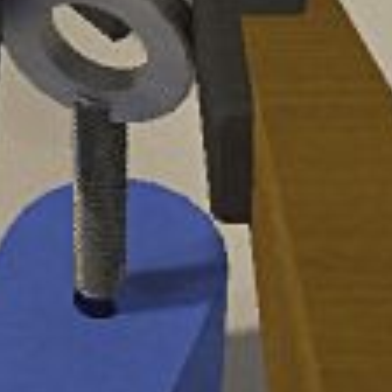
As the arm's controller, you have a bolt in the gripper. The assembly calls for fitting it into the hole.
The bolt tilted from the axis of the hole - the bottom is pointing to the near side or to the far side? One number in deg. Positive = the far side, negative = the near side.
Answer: -0.2
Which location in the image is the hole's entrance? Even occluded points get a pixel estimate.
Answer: x=100, y=297
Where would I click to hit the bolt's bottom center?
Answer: x=100, y=280
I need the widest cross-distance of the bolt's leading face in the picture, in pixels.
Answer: 50 px
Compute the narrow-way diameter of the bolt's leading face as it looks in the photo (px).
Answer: 39 px
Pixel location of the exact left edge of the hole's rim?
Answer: x=73, y=297
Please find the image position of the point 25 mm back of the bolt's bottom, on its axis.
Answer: x=99, y=46
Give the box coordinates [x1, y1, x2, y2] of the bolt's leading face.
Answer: [75, 260, 125, 300]
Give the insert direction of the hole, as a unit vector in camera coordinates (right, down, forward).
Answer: [-0.01, 0.71, 0.70]
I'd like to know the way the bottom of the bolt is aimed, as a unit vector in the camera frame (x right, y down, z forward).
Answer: [-0.02, 0.72, 0.70]
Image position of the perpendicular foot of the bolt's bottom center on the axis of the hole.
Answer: x=100, y=281
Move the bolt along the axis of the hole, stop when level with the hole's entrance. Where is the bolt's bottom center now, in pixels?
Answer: x=100, y=296
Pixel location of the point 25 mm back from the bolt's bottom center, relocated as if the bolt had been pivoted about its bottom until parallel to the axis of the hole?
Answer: x=98, y=47
